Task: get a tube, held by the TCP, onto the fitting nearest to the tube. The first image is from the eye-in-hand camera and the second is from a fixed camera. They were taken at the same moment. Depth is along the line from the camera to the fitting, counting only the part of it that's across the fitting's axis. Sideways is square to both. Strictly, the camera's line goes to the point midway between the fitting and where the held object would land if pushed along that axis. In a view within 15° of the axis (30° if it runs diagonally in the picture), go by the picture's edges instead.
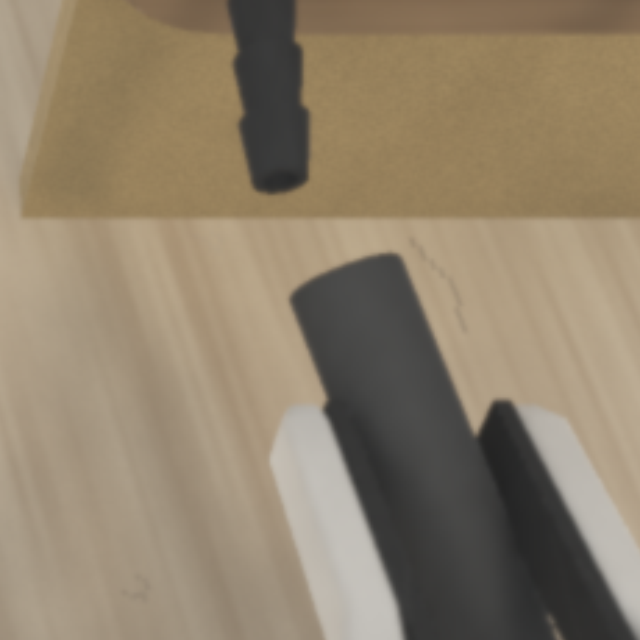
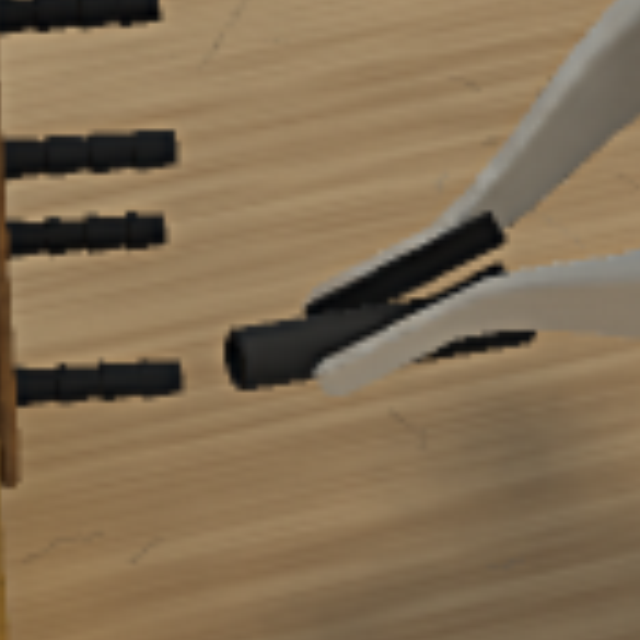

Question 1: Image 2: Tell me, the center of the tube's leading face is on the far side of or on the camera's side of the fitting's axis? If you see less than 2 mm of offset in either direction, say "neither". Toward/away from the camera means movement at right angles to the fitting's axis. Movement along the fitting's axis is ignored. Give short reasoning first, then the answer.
Image 2: leading end at [235, 360], fitting at [181, 376]
Image 1: leading end at [343, 275], fitting at [280, 181]
Let g be the gap along the axis, d the offset away from image 2's camera, and s the offset downward in image 2
s ≈ -1.6 mm
In image 2 it looks 6.9 mm out along the axis: 1.0 g - 0.04 d = 6.9
In image 1 it looks 3.6 mm across the axis (right is positive): 0.58 d - 0.82 s = 3.6
Solving: g = 7.1 mm, d = 3.9 mm
So: far side
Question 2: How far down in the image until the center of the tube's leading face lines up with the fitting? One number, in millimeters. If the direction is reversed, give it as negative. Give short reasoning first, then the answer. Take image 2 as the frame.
Leading end at [235, 360], fitting at [181, 376]
Gap along the axis ≈ 7.1 mm
Pushed straight on, it lands at [179, 364]
Its miss has a component of 12.9 px up in the image
Scale that way ≈ 7.9 px/mm
Offset = 12.9 / 7.9 = 1.6 mm
So: 1.6
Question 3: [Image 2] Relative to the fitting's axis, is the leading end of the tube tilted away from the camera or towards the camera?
towards
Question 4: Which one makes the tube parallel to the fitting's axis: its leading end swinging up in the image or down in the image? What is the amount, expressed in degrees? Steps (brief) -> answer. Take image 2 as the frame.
Leading end at [235, 360]
10 mm back along its center line: [308, 348]
If it were straight, that would be at [313, 355]
The difference has a component of 7.4 px up in the image
At about 7.86 px/mm, that's 7.4 / 7.86 = 0.9 mm
Its back end leans asin(0.9 / 10) = 5° that way, so its leading end points down in the image
So: up, 5°
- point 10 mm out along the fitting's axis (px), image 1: [293, 308]
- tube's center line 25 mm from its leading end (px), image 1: [475, 609]
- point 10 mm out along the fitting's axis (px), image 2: [260, 371]
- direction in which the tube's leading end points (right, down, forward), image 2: [-0.95, 0.19, -0.24]
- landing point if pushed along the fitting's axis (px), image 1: [332, 187]
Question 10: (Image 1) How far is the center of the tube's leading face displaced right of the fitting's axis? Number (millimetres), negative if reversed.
3.6
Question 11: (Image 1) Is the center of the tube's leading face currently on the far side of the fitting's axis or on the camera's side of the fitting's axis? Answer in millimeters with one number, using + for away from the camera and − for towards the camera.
2.3
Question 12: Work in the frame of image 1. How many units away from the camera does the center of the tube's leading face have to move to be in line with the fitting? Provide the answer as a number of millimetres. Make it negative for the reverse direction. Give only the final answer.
-2.3
